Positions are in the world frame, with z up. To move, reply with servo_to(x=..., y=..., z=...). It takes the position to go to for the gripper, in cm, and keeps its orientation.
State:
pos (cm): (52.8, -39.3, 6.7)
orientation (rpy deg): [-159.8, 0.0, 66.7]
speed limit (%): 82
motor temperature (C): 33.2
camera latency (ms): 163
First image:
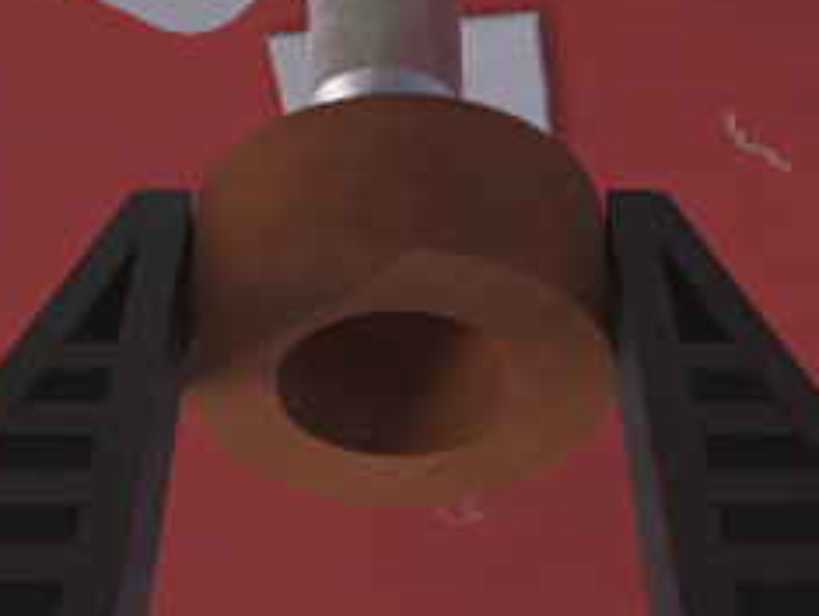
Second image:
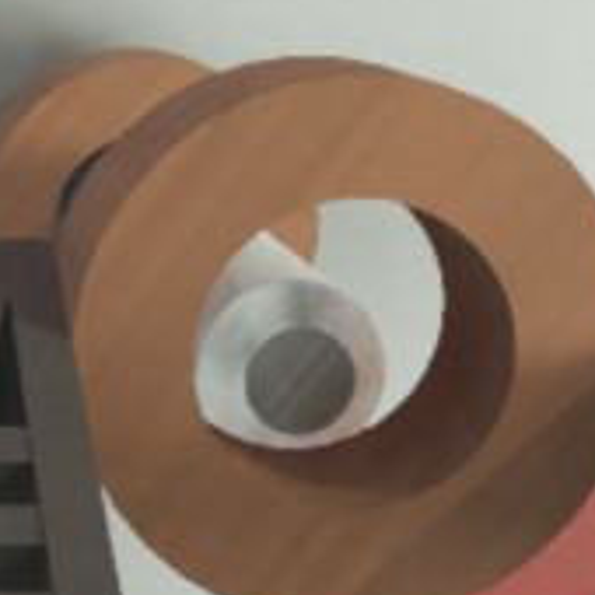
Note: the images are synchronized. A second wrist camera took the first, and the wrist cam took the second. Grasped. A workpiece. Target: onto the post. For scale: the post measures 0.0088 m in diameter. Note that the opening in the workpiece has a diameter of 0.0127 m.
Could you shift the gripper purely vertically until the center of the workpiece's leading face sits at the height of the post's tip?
servo_to(x=52.8, y=-39.3, z=6.5)

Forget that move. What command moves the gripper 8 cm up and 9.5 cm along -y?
servo_to(x=52.8, y=-48.8, z=14.7)
